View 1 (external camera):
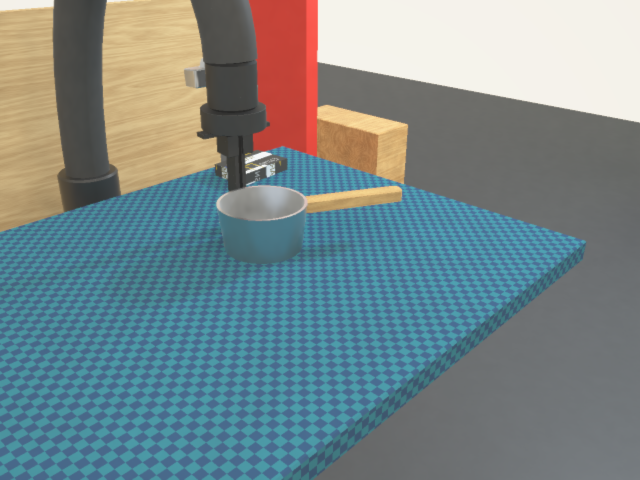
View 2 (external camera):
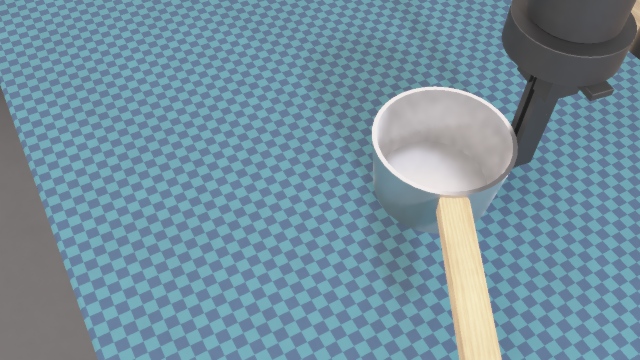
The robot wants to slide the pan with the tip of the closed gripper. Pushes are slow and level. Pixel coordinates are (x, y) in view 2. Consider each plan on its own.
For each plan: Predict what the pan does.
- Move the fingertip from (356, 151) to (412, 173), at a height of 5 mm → It slides, and turns clockwise by about 10° (seen from above).
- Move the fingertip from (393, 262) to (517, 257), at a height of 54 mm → It slides, and turns counterclockwise by about 30° (seen from above).
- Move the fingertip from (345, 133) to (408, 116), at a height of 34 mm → It slides, and turns clockwise by about 25° (seen from above).
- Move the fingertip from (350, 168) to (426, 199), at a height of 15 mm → It slides, and turns counterclockwise by about 25° (seen from above).
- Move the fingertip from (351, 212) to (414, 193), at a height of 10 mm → It slides along with almost no turn.
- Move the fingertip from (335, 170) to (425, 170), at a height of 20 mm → It slides, and turns clockwise by about 10° (seen from above).
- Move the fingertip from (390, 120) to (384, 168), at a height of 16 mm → It slides, and turns counterclockwise by about 25° (seen from above).
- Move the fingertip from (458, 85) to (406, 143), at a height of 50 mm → It slides, and turns counterclockwise by about 40° (seen from above).
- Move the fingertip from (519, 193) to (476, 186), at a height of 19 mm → It slides along with almost no turn.
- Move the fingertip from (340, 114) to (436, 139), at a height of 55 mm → It slides, and turns clockwise by about 15° (seen from above).
